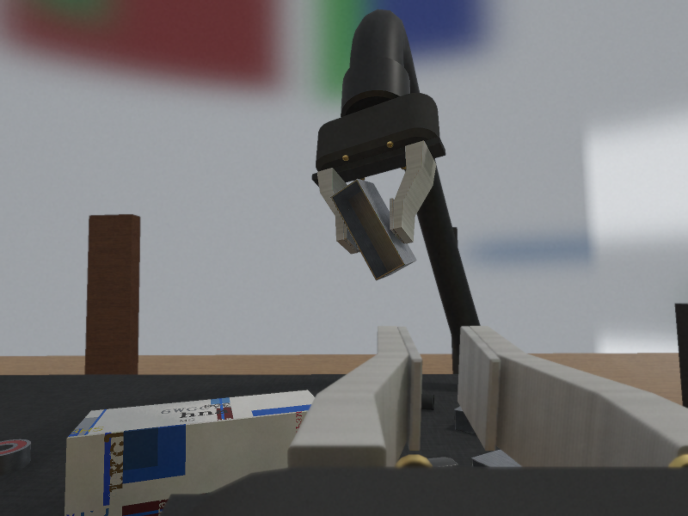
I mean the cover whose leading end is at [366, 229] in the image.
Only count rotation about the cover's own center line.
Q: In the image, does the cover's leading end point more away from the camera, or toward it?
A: Toward
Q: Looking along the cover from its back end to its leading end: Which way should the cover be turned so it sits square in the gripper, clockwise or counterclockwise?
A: Counterclockwise
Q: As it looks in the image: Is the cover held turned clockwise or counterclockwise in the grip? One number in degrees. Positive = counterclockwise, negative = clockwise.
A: 19
